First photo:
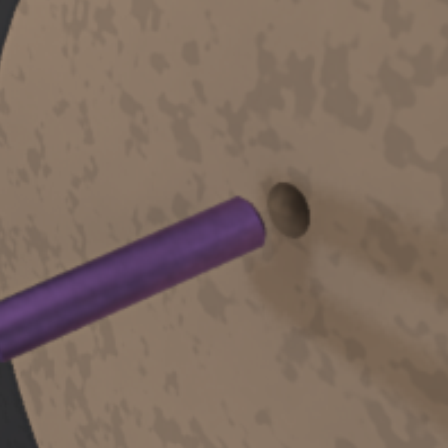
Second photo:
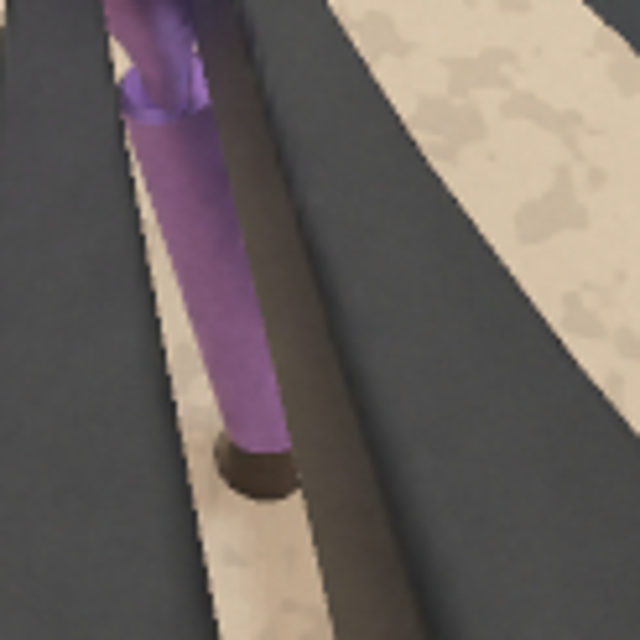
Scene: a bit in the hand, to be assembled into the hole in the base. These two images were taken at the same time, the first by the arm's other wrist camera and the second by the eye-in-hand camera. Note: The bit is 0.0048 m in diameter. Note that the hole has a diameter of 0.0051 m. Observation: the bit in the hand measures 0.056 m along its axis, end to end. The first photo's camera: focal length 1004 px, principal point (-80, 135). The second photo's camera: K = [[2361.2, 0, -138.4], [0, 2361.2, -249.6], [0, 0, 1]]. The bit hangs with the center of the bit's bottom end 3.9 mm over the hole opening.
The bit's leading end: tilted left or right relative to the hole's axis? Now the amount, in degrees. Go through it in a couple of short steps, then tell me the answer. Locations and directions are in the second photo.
Leading end at (270, 421)
20 mm back along its center line: (188, 156)
If it were straight, that would be at (327, 208)
The difference has a component of 148.3 px left
At about 21.74 px/mm, that's 148.3 / 21.74 = 6.8 mm
Its tail end leans asin(6.8 / 20) = 20° that way, so its leading end points right
Answer: right, 20°
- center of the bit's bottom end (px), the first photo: (253, 219)
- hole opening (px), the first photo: (288, 210)
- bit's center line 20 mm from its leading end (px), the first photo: (43, 313)
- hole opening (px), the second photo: (261, 458)
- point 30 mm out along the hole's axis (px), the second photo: (346, 132)
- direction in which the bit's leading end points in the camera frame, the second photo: [0.29, 0.79, 0.55]
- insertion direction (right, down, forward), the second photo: [-0.01, 0.70, 0.72]
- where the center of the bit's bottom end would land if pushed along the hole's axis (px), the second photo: (261, 457)
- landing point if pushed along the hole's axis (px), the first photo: (287, 209)

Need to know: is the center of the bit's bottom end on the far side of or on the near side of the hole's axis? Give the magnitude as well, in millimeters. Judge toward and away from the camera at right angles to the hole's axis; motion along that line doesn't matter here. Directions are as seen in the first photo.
0.0 mm
